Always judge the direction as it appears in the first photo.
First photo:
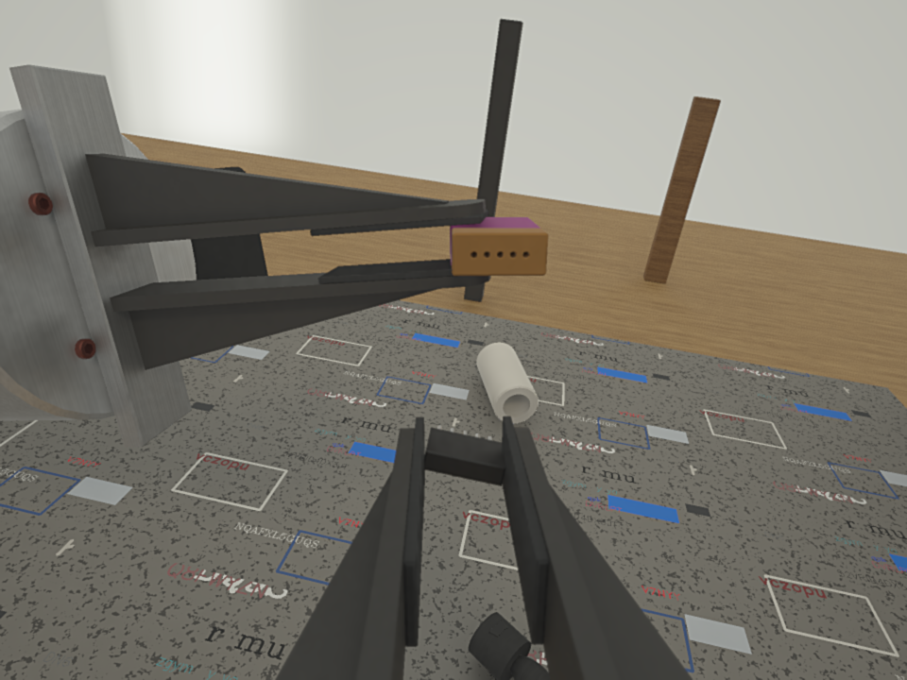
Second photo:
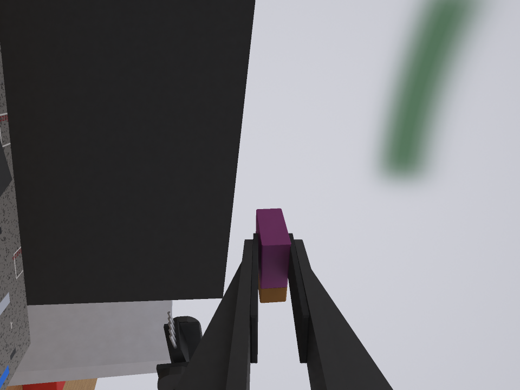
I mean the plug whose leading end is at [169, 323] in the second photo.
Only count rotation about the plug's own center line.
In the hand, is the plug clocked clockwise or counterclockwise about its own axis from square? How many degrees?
clockwise, 12 degrees
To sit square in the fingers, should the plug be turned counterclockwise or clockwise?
counterclockwise
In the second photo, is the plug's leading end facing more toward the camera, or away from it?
toward
